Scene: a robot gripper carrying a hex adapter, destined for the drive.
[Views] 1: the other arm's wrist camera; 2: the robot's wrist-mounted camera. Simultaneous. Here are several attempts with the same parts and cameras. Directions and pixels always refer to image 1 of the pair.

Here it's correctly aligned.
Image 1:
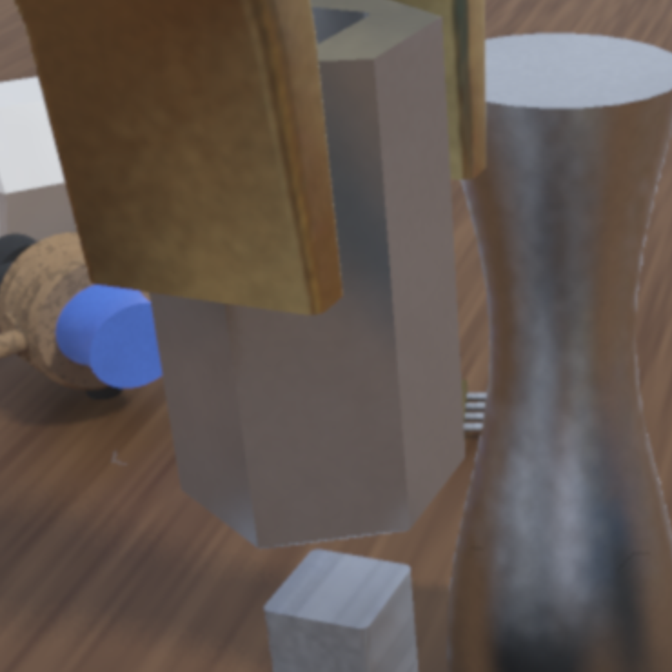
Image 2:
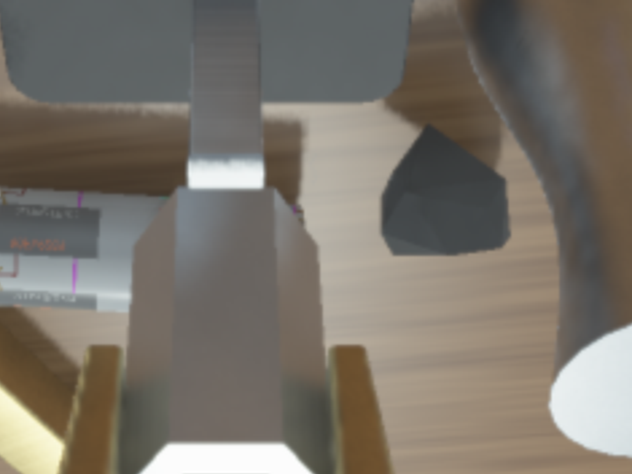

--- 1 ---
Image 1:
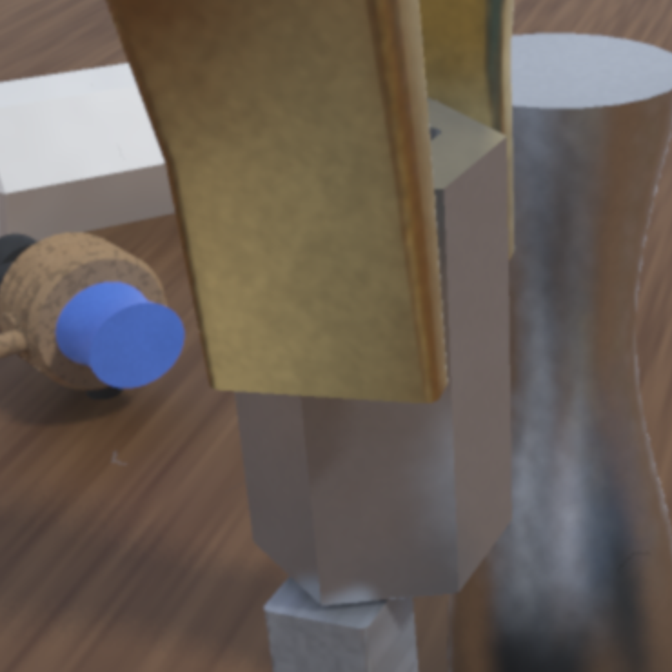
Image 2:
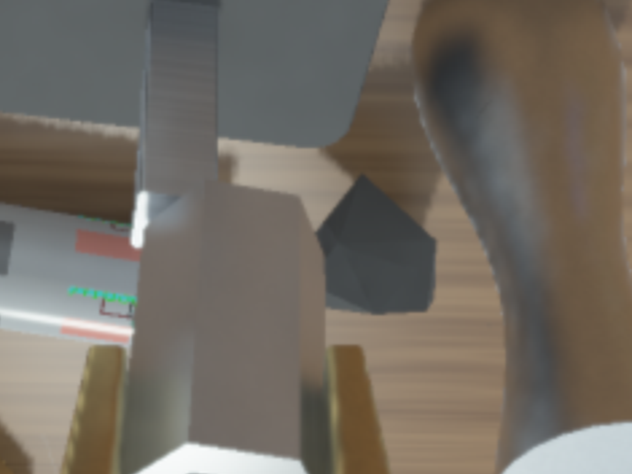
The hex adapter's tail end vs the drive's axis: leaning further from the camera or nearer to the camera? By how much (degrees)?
nearer, 2°

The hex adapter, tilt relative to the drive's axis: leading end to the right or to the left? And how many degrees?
left, 1°

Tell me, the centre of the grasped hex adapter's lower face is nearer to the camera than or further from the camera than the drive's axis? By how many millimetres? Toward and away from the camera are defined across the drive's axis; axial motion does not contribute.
further, 6 mm

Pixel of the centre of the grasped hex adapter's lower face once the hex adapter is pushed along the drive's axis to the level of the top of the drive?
(385, 540)

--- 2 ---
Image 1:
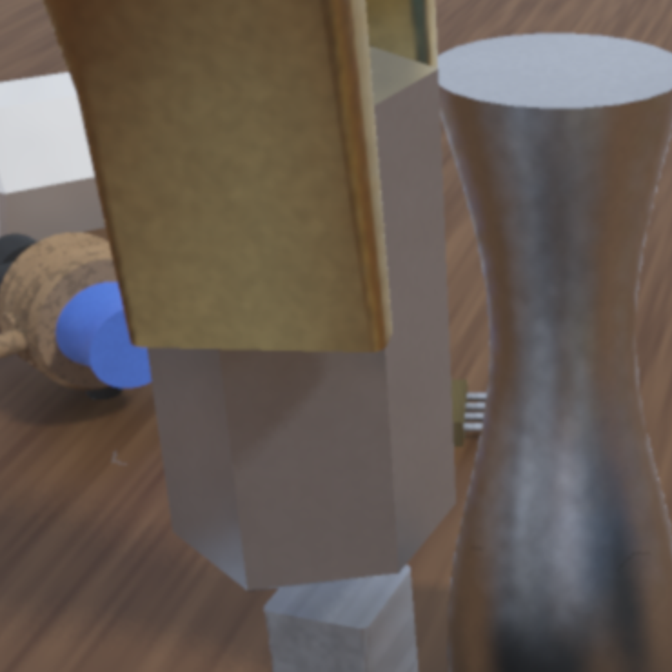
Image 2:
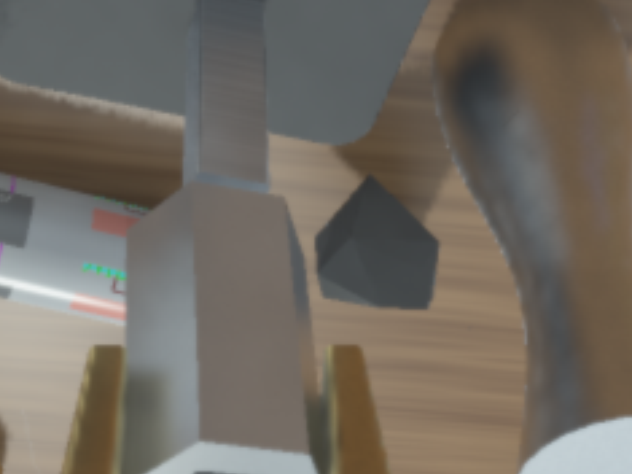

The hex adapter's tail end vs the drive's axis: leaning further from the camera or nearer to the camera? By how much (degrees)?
further, 2°

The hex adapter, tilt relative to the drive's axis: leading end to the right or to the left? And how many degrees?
left, 1°

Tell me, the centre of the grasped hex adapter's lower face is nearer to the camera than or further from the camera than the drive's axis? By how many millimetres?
nearer, 1 mm

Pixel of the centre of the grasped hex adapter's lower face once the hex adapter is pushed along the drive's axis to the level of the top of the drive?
(326, 594)

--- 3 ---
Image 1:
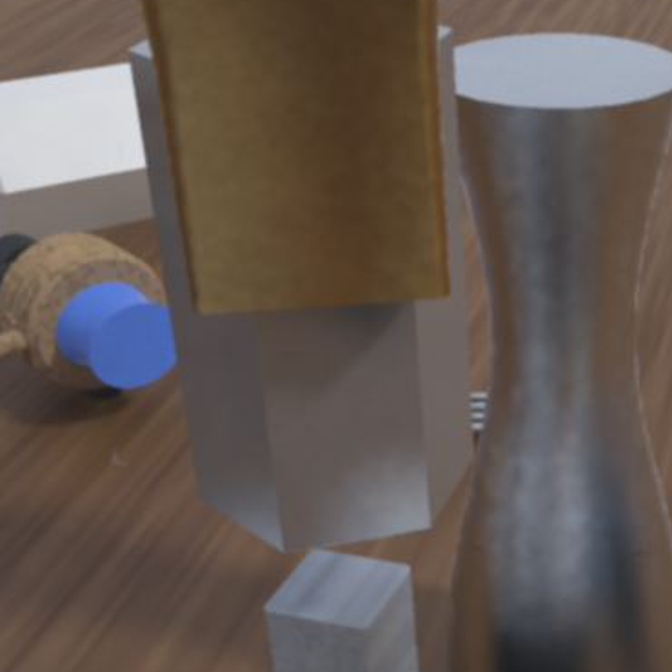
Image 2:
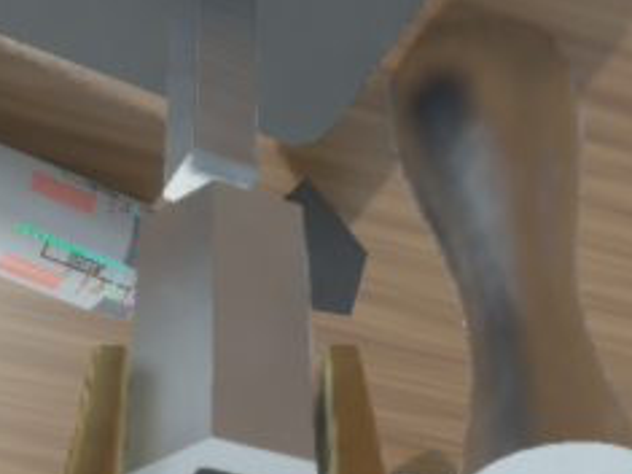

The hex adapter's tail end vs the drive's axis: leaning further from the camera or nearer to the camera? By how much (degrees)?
0°

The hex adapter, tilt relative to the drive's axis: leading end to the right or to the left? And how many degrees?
0°

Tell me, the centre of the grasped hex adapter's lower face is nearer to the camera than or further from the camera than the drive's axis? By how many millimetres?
further, 2 mm

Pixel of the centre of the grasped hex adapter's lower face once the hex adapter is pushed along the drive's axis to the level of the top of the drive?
(349, 573)

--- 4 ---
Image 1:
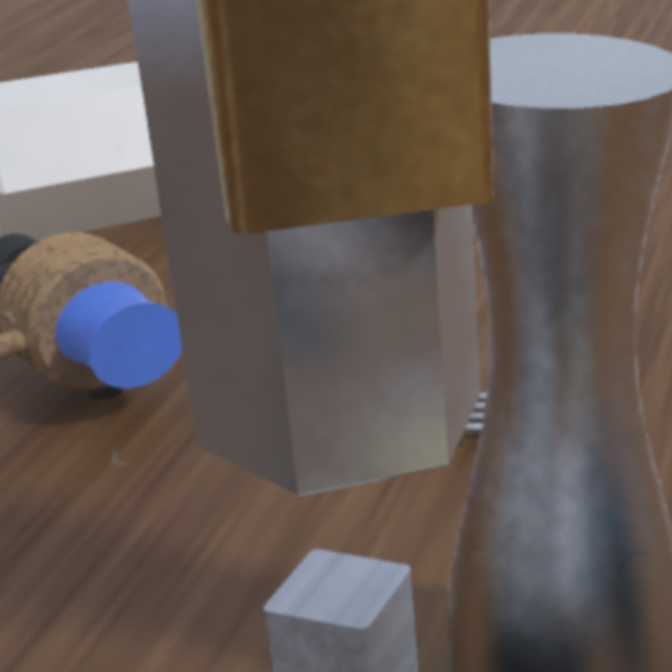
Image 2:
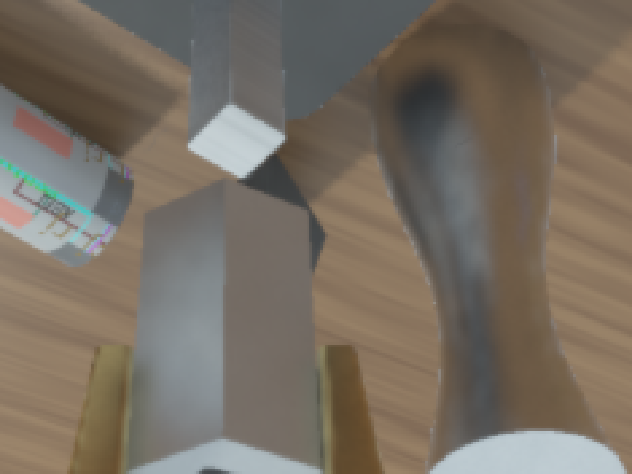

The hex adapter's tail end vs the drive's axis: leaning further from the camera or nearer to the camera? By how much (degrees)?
0°

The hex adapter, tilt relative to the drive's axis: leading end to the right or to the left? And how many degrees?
0°

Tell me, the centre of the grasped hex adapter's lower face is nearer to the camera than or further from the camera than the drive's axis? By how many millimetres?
nearer, 1 mm

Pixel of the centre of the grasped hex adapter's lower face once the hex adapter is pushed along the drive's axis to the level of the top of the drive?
(360, 590)
